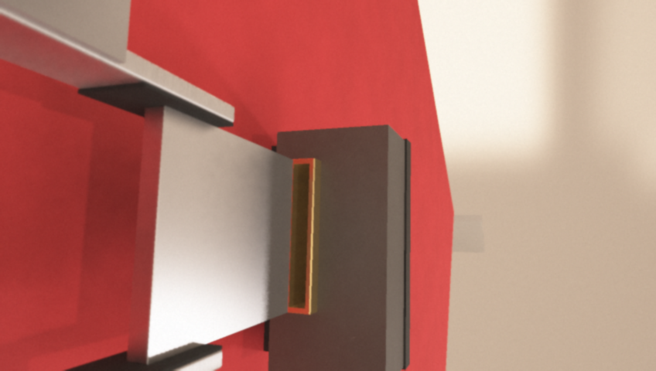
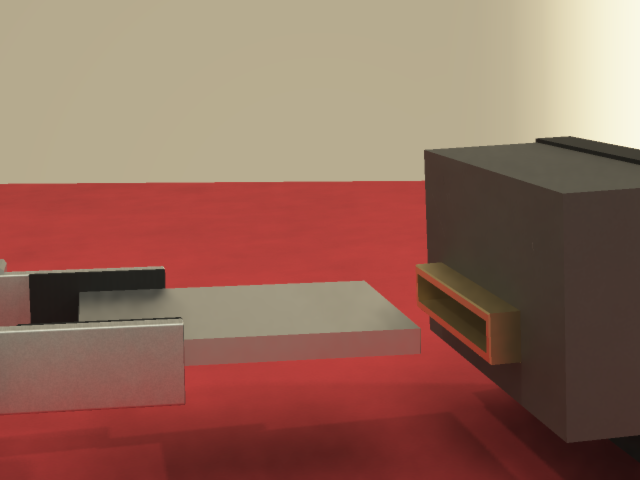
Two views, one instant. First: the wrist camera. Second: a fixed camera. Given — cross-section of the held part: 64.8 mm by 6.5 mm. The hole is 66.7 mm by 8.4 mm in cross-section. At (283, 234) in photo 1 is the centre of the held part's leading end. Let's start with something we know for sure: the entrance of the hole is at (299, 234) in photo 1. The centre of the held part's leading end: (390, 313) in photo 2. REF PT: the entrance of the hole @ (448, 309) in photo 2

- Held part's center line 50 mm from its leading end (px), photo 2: (208, 322)
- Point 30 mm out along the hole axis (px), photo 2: (342, 319)
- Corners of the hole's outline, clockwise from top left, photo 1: (293, 164), (309, 163), (305, 308), (288, 307)
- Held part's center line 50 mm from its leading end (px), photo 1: (219, 232)

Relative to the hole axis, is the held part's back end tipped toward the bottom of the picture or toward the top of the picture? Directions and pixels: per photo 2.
Up

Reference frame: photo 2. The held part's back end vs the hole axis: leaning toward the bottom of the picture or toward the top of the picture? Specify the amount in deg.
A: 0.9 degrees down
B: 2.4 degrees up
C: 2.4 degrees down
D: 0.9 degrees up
B
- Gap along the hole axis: 16.6 mm
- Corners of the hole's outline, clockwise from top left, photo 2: (417, 273), (485, 321), (486, 353), (418, 300)
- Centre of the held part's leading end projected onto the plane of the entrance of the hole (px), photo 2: (449, 308)
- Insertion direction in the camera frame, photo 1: [0.36, 0.11, 0.93]
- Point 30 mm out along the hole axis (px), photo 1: (267, 233)
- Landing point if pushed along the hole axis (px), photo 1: (299, 234)
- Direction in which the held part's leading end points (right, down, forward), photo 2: [0.98, -0.03, 0.18]

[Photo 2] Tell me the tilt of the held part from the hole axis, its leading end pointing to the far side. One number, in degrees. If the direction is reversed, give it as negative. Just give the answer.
0.6

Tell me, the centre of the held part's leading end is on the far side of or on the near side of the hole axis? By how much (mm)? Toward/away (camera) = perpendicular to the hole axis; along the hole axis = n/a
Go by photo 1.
Near side, 0.3 mm

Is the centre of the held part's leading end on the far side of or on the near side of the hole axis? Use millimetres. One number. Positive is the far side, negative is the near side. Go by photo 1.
-0.3
